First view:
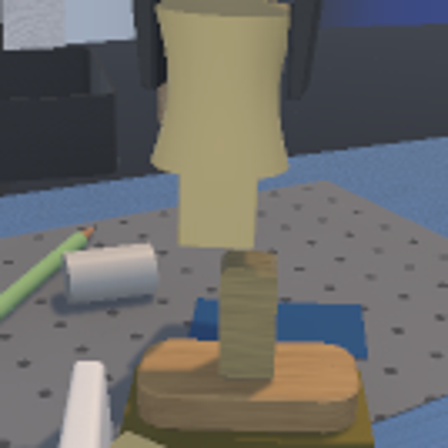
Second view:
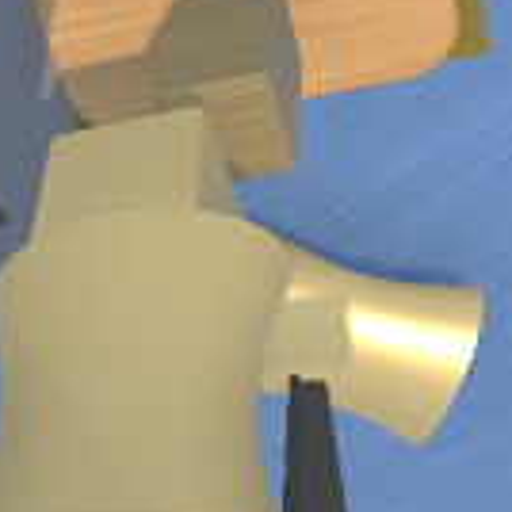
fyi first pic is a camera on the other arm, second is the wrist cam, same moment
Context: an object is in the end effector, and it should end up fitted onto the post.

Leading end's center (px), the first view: [216, 231]
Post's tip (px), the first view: [249, 259]
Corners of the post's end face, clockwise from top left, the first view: [228, 250], [270, 251], [271, 268], [227, 267]
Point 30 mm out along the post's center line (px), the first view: [252, 162]
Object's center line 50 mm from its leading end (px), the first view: [224, 66]
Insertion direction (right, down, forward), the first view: [-0.03, 0.94, 0.35]
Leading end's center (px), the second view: [149, 183]
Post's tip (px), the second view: [223, 140]
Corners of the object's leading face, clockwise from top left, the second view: [48, 136], [203, 102], [247, 227], [100, 257]
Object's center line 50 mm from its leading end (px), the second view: [119, 463]
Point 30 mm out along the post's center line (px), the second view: [204, 268]
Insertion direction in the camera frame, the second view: [0.00, -0.50, 0.87]
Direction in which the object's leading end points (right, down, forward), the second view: [-0.05, -0.56, 0.83]
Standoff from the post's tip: 9 mm
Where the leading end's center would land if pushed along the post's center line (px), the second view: [156, 150]
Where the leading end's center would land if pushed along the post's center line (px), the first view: [216, 258]
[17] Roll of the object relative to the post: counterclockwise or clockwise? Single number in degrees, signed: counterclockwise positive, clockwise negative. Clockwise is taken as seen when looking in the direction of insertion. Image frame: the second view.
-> 1
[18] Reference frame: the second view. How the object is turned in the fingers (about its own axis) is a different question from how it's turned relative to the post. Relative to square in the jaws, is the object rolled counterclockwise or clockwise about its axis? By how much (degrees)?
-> Counterclockwise, 12°
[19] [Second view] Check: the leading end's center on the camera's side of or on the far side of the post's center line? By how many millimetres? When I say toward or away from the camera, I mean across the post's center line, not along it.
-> Far side, 4 mm
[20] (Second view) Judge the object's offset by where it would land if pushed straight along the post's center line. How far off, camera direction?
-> 4 mm too far from the camera.
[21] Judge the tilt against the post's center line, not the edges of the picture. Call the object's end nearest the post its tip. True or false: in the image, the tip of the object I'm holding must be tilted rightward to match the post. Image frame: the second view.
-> True
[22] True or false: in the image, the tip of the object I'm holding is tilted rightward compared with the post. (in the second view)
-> False
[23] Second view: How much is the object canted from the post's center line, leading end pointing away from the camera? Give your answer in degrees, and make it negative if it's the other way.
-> -4
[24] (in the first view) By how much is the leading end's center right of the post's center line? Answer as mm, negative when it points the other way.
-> -10
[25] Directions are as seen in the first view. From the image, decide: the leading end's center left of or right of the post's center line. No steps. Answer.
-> Left
